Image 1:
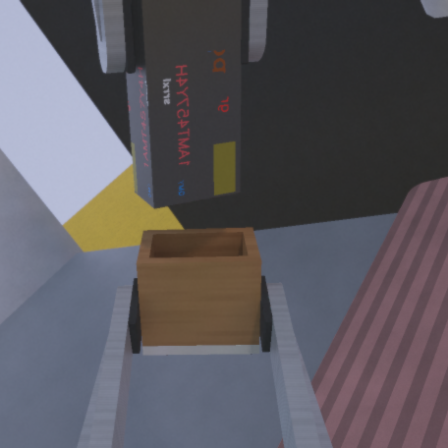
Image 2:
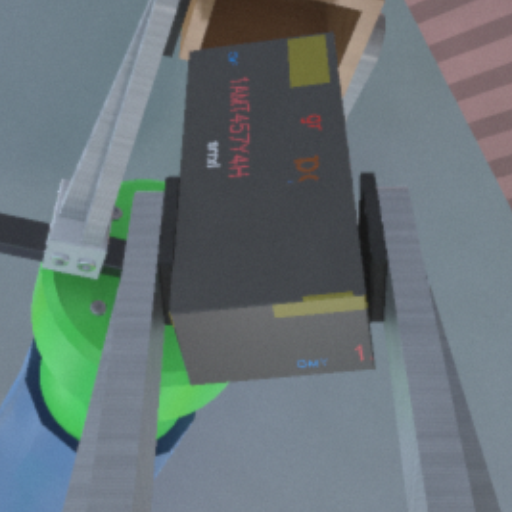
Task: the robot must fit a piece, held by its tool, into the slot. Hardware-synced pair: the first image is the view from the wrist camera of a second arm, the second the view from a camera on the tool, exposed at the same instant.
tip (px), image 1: (186, 193)
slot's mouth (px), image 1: (198, 244)
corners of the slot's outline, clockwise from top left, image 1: (153, 234), (243, 231), (248, 255), (149, 258)
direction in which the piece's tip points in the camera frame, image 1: [0.04, 0.92, 0.40]
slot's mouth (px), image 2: (279, 30)
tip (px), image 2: (266, 75)
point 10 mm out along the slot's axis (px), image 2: (281, 57)
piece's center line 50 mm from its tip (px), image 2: (271, 258)
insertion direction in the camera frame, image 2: [0.04, -0.59, 0.81]
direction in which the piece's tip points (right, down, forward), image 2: [0.04, -0.59, 0.81]
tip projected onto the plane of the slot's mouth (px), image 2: (265, 26)
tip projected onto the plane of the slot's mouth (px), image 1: (188, 244)
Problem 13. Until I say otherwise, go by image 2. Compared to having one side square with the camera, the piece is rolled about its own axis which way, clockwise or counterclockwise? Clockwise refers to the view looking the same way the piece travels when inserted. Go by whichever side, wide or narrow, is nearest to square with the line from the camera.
counterclockwise
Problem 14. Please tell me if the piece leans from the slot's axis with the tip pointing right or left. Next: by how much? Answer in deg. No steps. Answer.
0°
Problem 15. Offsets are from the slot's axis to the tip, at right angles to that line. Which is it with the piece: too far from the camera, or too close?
Too close to the camera, 1.0 mm.
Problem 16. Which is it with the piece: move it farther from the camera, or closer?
Move it farther from the camera, 1.0 mm.
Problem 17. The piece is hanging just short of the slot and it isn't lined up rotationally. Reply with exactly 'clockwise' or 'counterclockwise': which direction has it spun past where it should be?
counterclockwise
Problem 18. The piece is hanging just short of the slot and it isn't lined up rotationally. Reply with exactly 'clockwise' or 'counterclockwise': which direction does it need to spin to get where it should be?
clockwise
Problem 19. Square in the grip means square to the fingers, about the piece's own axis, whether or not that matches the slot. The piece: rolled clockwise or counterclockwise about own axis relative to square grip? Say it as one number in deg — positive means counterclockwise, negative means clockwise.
7
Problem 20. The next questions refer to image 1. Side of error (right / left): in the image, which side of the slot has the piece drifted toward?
Left
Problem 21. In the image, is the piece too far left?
Yes
